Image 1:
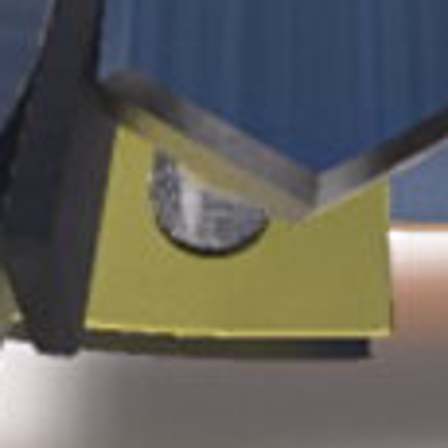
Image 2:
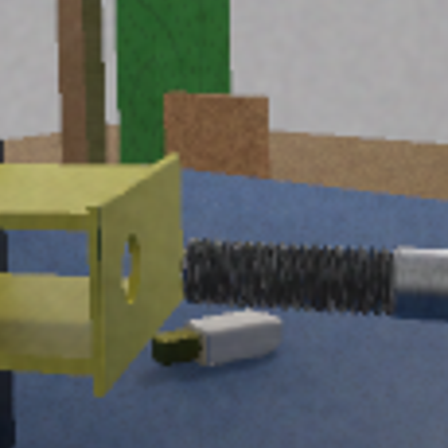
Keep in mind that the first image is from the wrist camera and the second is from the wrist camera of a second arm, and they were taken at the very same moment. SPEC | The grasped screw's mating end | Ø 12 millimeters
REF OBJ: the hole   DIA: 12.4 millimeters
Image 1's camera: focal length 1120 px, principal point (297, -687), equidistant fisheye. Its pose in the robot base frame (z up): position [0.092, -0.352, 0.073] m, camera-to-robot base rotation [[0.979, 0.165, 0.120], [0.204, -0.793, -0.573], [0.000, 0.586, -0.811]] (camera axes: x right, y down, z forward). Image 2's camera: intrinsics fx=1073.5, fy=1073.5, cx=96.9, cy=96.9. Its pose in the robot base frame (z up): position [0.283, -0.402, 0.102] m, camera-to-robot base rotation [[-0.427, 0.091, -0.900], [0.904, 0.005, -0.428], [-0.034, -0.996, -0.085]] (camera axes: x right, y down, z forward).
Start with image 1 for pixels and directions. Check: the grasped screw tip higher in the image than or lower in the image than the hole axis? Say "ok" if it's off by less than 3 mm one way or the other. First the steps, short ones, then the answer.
Tip at (210, 192), hole at (211, 206)
Gap along the axis ≈ 10.6 mm
Pushed straight in, it lands at (210, 206)
Its miss has a component of 0.2 px toward the top of the picture
Scale that way ≈ 8.49 px/mm
Offset = 0.2 / 8.49 = 0.0 mm
=> ok
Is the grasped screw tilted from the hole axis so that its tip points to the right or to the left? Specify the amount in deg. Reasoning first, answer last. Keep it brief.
Tip at (210, 192)
50 mm back along its center line: (271, 76)
If it were straight, that would be at (210, 72)
The difference has a component of 60.8 px to the right
At about 17.29 px/mm, that's 60.8 / 17.29 = 3.5 mm
Its back end leans asin(3.5 / 50) = 4° that way, so its tip points to the left
=> 4° left
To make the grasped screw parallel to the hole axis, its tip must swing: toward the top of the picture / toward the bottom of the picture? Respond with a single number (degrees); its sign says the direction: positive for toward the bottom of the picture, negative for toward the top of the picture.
0
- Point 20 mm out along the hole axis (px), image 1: (212, 178)
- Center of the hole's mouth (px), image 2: (132, 268)
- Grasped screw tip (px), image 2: (189, 270)
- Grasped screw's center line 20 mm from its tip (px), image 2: (302, 277)
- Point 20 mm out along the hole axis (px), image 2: (242, 273)
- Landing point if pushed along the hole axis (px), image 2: (132, 268)
